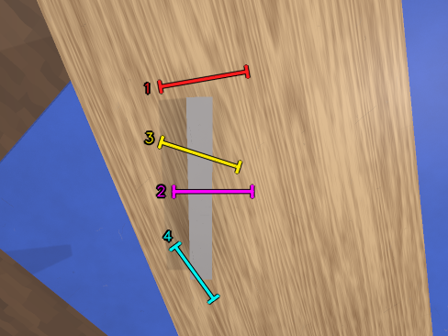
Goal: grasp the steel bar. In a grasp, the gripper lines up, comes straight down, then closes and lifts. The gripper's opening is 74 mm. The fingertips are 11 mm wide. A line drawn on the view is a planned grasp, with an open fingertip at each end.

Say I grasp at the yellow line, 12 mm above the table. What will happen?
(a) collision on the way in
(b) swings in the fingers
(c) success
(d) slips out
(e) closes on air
b
